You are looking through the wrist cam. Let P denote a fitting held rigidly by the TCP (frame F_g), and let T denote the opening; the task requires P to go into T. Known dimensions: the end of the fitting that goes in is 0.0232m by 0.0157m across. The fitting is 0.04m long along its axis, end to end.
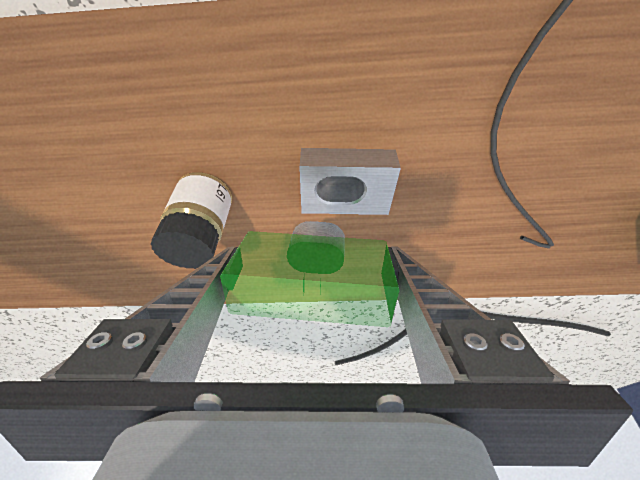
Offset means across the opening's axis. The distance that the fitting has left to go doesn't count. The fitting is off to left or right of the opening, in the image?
Left
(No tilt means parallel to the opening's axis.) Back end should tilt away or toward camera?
away
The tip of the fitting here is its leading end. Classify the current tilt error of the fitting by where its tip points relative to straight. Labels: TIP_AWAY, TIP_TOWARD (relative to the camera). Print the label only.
TIP_AWAY
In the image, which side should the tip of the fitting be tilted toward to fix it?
Left
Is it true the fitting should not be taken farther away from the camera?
Yes
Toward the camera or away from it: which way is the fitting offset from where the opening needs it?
Away
